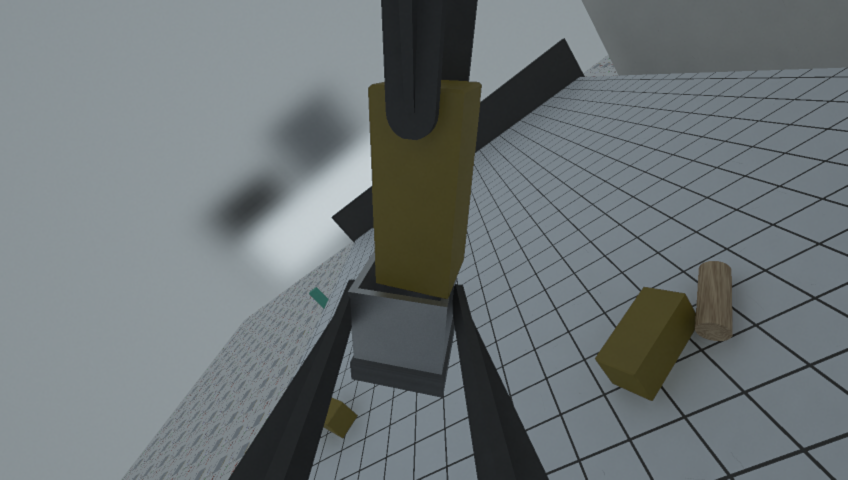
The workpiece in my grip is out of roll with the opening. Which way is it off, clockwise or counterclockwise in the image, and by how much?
Clockwise, by 6°.
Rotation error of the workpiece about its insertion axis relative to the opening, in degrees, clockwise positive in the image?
+6
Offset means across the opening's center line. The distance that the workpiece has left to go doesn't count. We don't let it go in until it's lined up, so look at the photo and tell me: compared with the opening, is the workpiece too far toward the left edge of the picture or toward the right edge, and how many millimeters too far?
Toward the right edge, 6.2 mm
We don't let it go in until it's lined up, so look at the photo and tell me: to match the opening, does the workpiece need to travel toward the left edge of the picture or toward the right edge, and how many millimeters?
Toward the left edge, 6.2 mm
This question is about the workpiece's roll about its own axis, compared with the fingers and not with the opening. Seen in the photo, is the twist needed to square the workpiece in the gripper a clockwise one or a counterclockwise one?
It's a clockwise twist.
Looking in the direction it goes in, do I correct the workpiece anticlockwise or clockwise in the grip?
clockwise
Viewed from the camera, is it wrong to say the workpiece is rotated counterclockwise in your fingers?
No
